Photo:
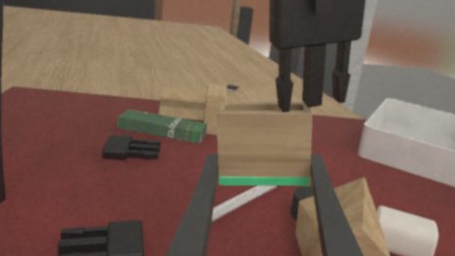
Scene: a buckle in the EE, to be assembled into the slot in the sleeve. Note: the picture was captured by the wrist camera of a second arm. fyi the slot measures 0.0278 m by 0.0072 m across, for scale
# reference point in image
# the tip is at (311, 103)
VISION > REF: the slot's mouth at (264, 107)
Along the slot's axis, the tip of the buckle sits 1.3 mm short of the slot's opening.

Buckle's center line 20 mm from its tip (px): (314, 50)
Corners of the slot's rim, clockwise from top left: (226, 104), (302, 104), (304, 110), (224, 110)
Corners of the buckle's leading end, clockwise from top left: (277, 105), (338, 95), (345, 102), (282, 112)
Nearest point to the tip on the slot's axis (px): (264, 103)
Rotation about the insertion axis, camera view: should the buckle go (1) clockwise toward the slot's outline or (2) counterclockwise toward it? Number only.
1
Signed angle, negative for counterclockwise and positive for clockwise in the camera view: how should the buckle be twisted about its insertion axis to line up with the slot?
17°
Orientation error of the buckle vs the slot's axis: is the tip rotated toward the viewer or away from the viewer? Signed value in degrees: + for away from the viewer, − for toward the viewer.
11
